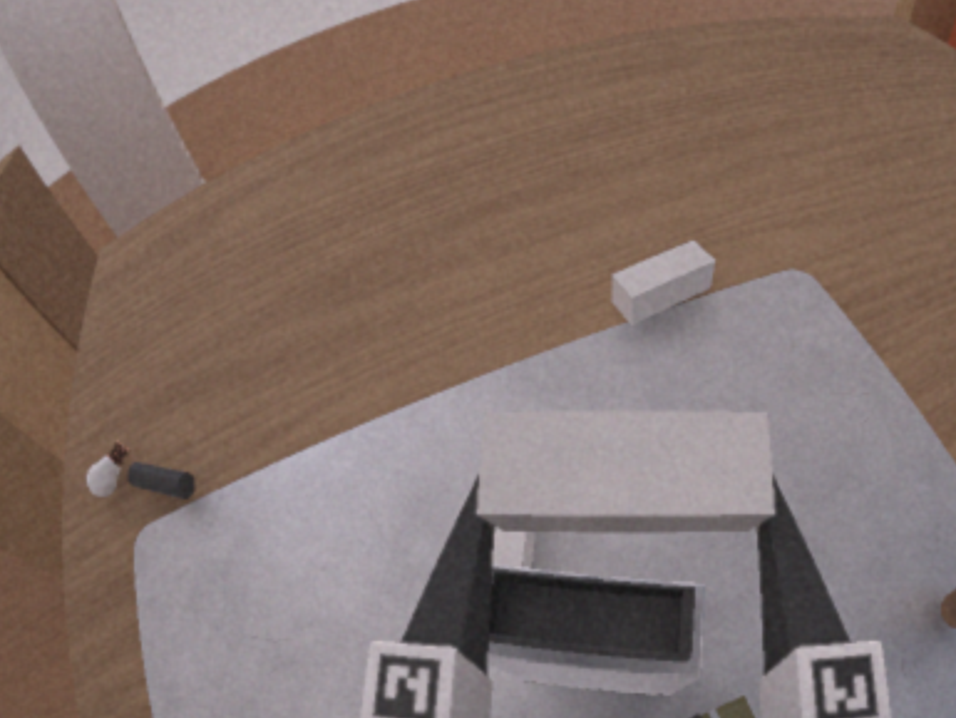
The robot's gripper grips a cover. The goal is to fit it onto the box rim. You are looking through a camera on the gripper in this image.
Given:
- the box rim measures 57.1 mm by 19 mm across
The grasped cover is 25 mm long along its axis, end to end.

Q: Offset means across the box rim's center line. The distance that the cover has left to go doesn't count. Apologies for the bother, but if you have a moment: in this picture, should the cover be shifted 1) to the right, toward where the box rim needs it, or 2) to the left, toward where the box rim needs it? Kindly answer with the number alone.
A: 2
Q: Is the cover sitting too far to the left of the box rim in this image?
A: No
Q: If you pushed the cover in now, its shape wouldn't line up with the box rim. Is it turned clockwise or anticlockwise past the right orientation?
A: It's turned anticlockwise past it.
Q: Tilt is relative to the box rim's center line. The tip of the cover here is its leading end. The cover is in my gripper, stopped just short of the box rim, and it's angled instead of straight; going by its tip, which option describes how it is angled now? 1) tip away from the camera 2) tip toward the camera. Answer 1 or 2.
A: 1
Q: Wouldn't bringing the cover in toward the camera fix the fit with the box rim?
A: Yes
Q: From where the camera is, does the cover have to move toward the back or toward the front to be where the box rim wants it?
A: front
